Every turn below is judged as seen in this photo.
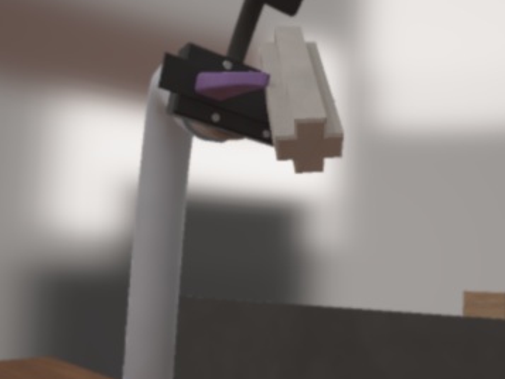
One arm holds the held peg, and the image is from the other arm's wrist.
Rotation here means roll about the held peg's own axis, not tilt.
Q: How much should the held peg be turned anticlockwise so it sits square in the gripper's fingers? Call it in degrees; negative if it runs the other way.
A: -25

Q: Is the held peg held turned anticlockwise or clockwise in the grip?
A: Anticlockwise
